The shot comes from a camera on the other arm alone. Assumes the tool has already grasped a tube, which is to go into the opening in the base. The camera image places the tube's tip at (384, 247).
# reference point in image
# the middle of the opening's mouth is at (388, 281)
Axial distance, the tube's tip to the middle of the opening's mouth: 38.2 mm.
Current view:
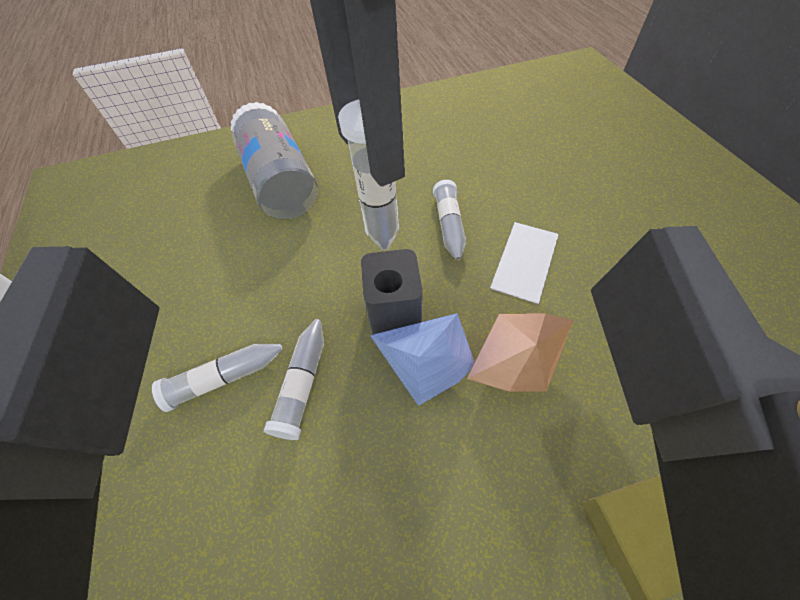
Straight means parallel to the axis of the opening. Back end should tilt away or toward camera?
away
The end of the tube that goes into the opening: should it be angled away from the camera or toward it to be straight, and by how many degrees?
Toward the camera, 2°
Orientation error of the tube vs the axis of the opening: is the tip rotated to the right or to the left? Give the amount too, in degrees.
Right, 1°
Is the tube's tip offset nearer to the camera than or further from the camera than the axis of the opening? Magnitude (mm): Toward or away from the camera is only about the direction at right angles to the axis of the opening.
Nearer, 1 mm
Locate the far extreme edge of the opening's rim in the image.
(386, 269)
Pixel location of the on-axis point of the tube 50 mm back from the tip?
(376, 187)
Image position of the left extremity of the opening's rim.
(373, 282)
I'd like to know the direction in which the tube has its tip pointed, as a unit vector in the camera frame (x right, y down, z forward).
[0.06, 0.52, 0.86]
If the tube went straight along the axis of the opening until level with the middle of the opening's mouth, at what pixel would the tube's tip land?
(388, 282)
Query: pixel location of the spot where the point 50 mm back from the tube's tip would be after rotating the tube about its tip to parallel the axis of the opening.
(378, 184)
